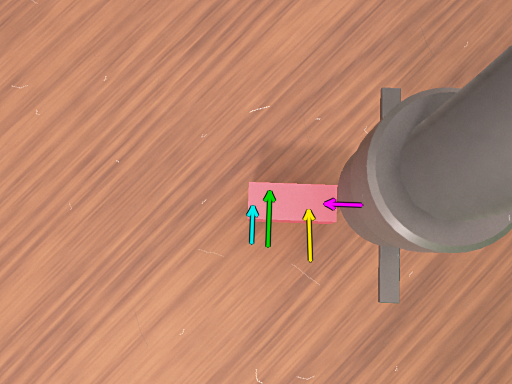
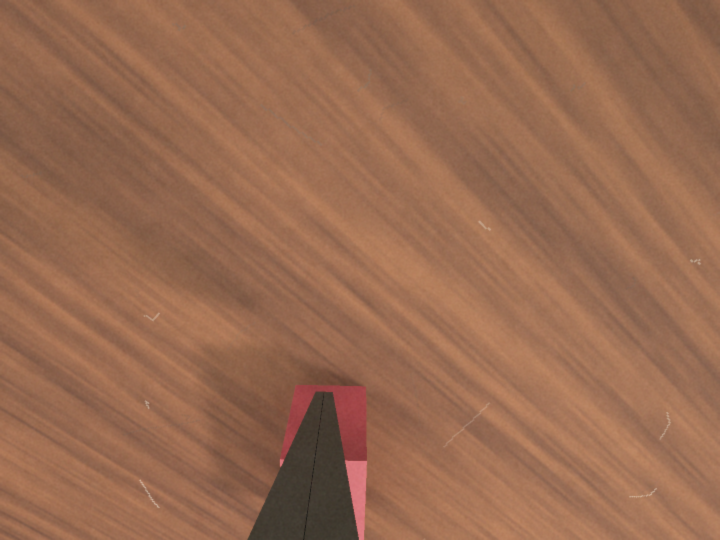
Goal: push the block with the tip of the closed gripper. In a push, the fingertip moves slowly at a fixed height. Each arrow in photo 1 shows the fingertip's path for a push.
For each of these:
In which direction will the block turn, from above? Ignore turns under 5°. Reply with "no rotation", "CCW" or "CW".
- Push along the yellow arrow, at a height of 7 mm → CCW
